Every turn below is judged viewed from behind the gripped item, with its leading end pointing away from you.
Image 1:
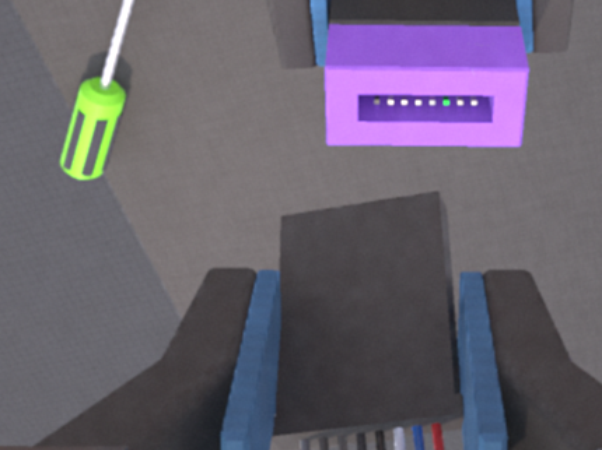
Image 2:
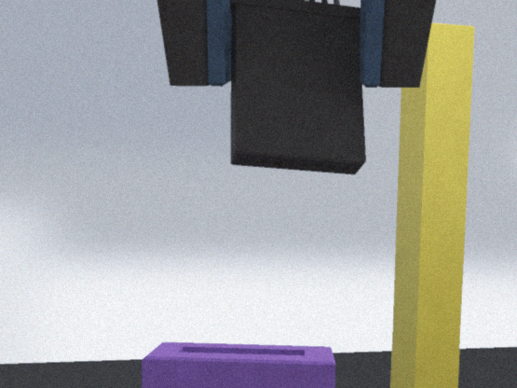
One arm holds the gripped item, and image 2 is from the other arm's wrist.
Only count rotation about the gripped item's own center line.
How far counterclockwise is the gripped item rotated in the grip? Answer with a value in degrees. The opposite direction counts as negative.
15
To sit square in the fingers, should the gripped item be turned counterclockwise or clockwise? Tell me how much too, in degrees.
15° clockwise
